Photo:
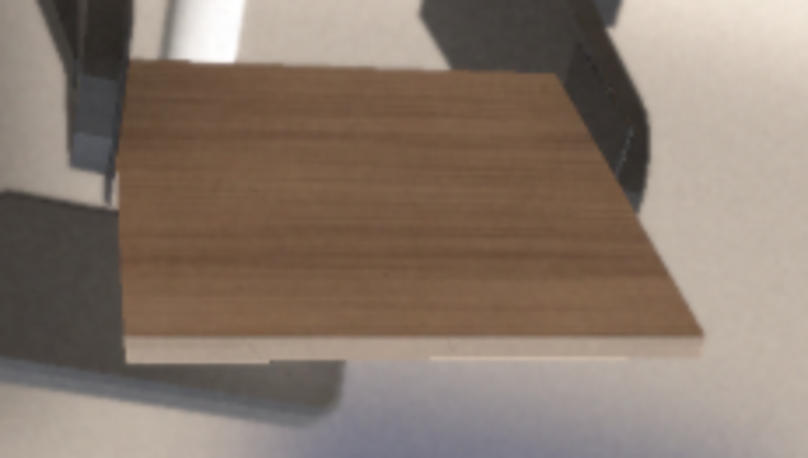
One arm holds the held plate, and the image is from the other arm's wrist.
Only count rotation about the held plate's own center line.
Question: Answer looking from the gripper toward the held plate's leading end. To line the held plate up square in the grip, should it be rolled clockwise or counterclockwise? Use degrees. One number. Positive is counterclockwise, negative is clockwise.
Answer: 11
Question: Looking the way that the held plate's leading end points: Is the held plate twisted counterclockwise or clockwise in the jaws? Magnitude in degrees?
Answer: 11° clockwise
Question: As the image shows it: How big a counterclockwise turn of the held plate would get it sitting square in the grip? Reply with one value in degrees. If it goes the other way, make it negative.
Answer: -11
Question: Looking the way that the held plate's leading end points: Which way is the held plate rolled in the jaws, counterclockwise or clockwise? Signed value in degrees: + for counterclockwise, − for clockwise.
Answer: -11
